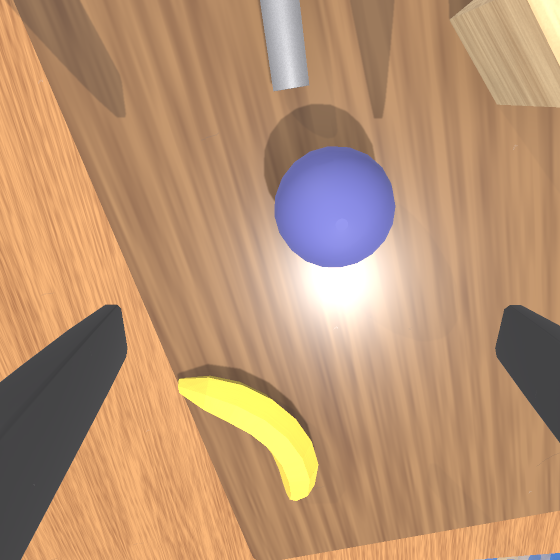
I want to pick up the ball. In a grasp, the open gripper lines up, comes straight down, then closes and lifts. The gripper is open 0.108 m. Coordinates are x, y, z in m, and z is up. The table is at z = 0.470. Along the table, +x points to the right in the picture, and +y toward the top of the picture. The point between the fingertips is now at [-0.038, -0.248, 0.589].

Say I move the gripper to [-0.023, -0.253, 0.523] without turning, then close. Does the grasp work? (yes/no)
no

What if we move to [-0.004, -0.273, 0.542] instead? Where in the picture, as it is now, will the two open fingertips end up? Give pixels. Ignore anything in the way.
[253, 323] and [516, 324]

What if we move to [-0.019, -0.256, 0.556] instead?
[208, 301] and [504, 301]

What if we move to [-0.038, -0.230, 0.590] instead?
[113, 271] and [515, 271]
